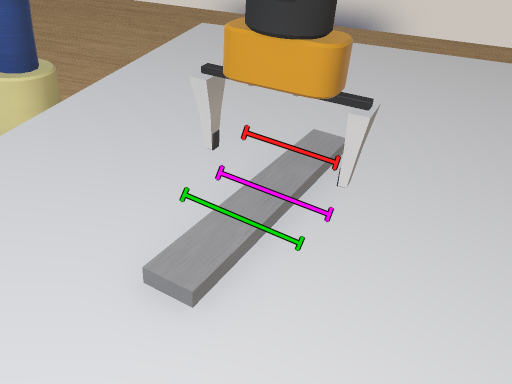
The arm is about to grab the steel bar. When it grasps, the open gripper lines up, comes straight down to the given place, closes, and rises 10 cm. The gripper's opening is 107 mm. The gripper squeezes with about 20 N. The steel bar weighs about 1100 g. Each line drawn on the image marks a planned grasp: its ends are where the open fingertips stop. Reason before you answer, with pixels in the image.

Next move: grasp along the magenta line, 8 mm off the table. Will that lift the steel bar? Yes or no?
Open fingertips: [219, 172] and [329, 214]
Way in: clear.
The fingers overlap it by 5 mm from their tips.
Width at the pads: 39 mm
Once gripped, the pads press on it head-on.
Weight: about 1100 g
Center of mass: [269, 194], 2 mm horizontally from the middle of where it's gripped
The pads can hold that.
Answer: Yes
